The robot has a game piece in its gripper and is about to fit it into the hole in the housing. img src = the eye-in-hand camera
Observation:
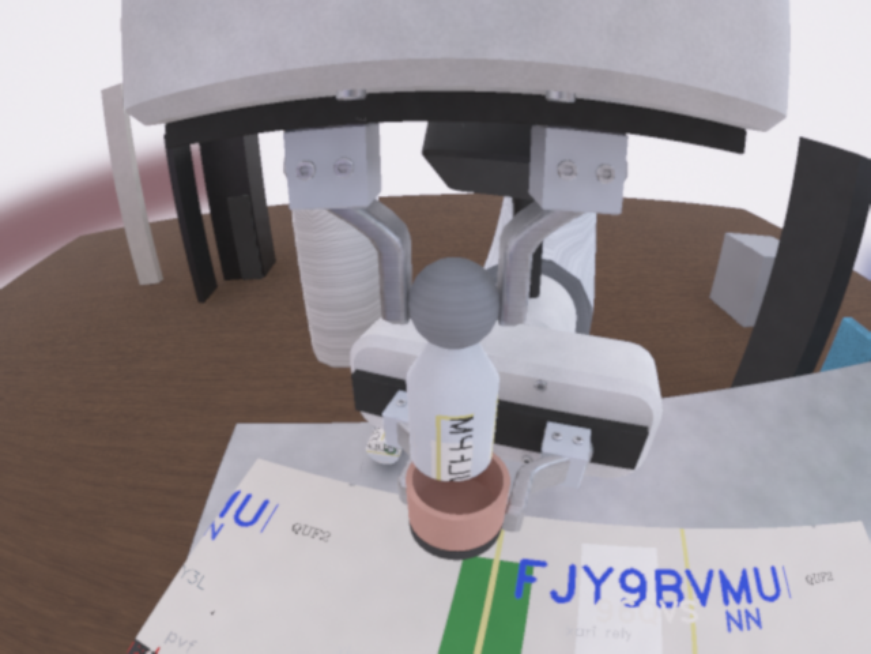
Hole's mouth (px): (458, 478)
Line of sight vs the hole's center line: 40°
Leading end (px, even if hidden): (451, 452)

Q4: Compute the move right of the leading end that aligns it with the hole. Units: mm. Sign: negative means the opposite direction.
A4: 2

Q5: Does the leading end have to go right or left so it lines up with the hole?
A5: Right
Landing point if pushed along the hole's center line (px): (450, 466)
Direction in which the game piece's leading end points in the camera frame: [0.01, 0.88, 0.47]

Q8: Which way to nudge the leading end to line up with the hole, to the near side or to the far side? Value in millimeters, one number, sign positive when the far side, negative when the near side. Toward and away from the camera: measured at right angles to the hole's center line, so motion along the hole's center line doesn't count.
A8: -5
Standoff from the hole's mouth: 6 mm
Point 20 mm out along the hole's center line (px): (460, 429)
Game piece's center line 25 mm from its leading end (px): (452, 384)
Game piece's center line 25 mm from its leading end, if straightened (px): (453, 385)
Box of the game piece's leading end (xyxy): [412, 426, 490, 480]
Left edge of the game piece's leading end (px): (412, 450)

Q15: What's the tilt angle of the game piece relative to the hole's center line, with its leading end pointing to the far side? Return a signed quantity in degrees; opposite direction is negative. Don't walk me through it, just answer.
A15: -1
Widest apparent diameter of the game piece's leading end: 78 px
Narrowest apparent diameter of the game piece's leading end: 54 px
